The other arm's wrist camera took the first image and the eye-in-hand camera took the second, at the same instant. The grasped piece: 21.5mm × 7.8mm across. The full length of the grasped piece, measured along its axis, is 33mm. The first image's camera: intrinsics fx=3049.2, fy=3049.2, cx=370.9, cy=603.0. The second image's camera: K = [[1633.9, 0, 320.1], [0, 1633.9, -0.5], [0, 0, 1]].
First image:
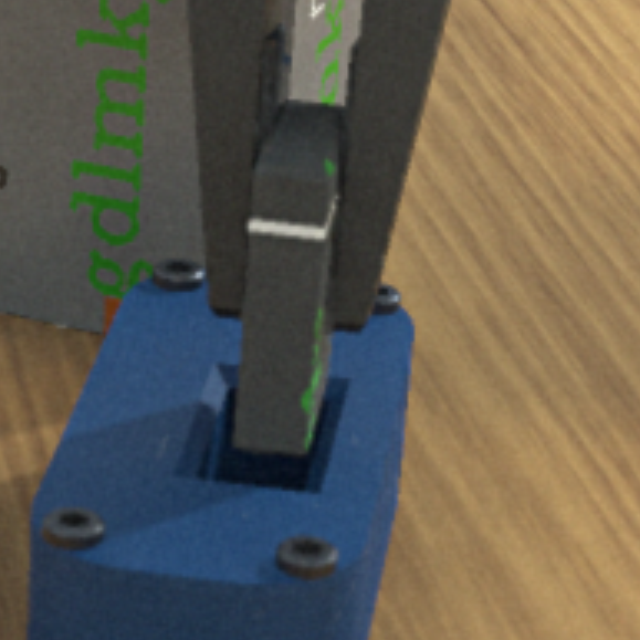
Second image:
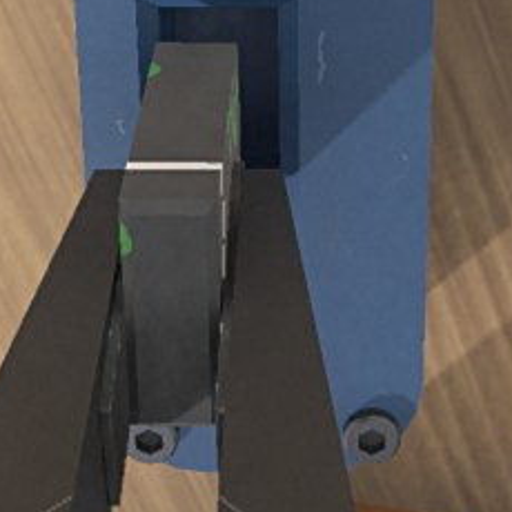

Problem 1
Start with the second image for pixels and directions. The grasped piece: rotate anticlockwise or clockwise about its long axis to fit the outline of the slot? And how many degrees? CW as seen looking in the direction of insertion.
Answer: 0 degrees
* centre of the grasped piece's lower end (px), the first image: [282, 414]
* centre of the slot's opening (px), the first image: [264, 425]
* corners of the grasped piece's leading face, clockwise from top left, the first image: [267, 374], [319, 381], [298, 457], [242, 450]
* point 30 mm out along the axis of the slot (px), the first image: [283, 170]
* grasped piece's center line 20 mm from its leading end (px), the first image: [295, 246]
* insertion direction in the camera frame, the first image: [-0.08, 0.87, 0.49]
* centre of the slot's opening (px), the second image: [220, 132]
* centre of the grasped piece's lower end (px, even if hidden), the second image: [200, 138]
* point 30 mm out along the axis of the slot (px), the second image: [199, 293]
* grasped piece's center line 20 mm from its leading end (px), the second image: [184, 241]
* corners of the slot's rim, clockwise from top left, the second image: [156, 14], [277, 14], [280, 243], [165, 243]
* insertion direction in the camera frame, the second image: [0.00, -0.37, 0.93]
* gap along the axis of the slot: 1.6 mm
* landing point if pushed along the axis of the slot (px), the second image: [201, 131]
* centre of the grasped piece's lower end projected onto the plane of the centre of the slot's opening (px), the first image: [281, 428]

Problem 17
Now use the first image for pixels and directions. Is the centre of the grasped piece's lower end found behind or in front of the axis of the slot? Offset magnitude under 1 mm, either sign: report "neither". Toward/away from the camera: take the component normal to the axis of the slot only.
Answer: neither

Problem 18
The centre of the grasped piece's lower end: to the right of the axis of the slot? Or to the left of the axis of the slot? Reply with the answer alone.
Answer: right

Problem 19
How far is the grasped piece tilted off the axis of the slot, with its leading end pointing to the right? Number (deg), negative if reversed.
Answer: 0
